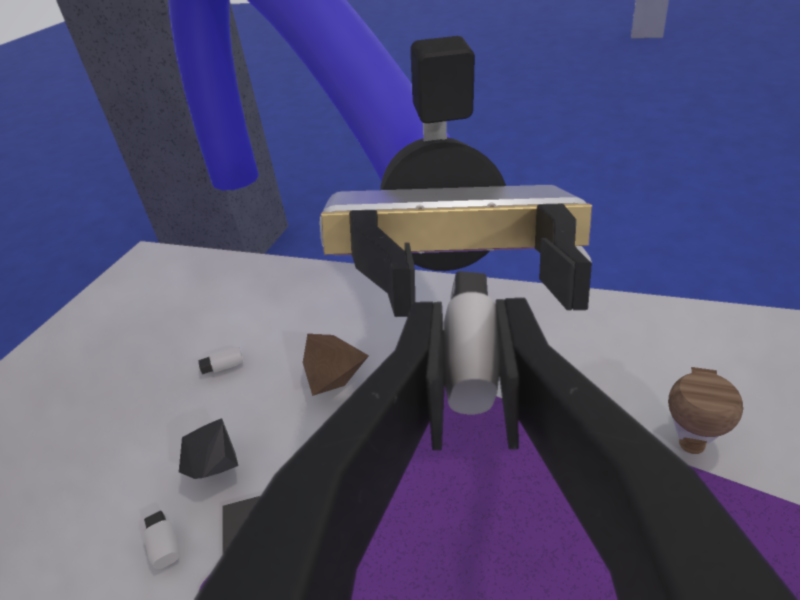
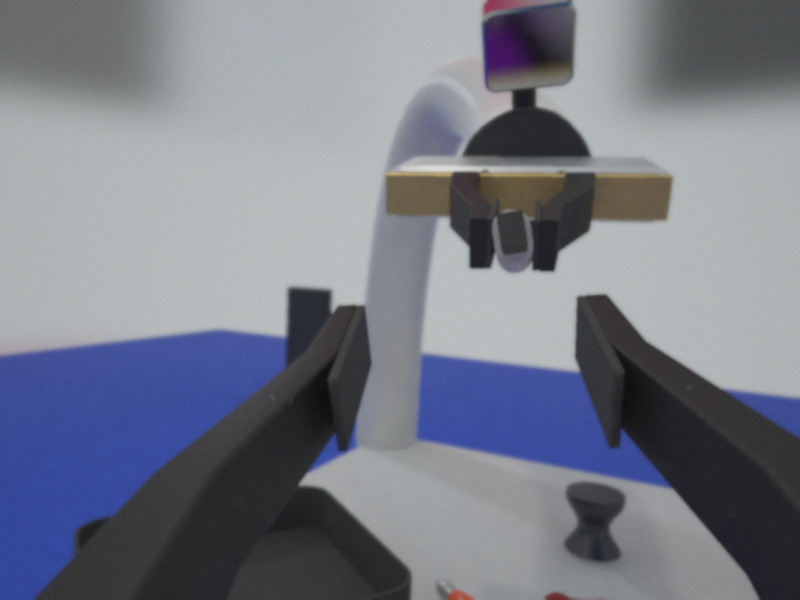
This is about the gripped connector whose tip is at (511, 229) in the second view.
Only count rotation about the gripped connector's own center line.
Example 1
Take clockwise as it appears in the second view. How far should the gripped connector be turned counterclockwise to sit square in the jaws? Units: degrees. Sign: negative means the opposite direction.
-12

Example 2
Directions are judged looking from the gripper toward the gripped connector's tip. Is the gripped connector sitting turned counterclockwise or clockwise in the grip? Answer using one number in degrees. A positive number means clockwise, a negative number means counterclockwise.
12

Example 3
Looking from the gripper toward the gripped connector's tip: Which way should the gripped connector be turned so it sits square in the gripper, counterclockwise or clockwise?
Counterclockwise

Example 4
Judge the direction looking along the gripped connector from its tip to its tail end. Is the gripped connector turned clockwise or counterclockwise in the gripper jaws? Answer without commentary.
Counterclockwise
